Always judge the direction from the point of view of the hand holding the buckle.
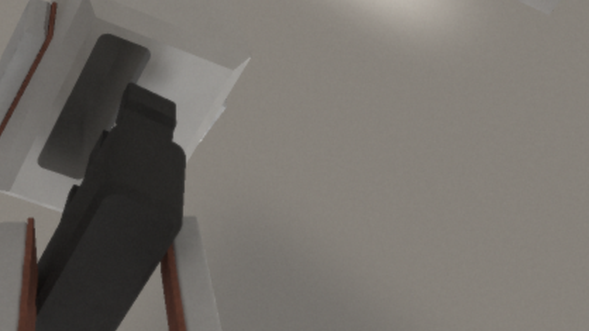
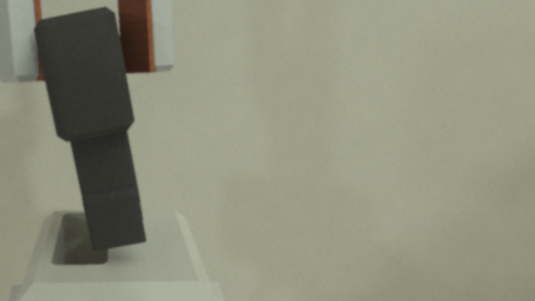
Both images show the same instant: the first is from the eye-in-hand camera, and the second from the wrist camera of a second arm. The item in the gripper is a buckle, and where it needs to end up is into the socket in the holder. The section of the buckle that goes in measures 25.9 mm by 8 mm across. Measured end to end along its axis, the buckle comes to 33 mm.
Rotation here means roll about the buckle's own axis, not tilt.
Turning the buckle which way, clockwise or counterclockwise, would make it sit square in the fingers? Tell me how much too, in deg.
26 degrees counterclockwise
